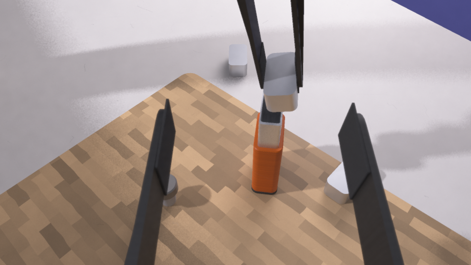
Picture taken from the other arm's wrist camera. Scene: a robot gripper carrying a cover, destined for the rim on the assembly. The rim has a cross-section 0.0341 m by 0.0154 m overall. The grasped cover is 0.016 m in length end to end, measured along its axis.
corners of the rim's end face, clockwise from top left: [263, 89], [284, 91], [281, 126], [258, 123]

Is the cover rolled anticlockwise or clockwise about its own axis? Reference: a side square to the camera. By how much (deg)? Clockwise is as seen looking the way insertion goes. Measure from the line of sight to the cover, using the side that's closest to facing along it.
9° clockwise
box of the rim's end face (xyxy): [258, 89, 284, 126]
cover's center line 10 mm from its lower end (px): [281, 79]

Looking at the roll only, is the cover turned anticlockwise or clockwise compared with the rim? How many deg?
0°

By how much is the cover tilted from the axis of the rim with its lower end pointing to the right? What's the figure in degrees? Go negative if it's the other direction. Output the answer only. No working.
+10

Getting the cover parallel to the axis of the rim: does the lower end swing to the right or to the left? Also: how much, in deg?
10° left
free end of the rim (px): [271, 107]

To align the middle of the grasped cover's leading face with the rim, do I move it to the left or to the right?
left

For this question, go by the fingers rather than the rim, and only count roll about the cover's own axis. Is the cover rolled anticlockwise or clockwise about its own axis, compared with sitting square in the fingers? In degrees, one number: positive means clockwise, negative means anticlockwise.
0
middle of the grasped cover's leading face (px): [283, 89]

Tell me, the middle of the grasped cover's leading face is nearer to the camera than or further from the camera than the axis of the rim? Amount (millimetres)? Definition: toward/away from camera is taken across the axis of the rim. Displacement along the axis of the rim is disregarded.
6 mm further

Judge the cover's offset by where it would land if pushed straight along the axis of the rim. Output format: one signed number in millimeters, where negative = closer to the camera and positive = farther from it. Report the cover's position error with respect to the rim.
6
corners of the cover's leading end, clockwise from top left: [270, 70], [299, 68], [297, 111], [266, 112]

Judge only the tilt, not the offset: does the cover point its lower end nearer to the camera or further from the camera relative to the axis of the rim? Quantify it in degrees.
6° further

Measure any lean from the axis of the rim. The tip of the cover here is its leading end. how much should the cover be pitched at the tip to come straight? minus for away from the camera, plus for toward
+6°
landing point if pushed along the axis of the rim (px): [281, 101]
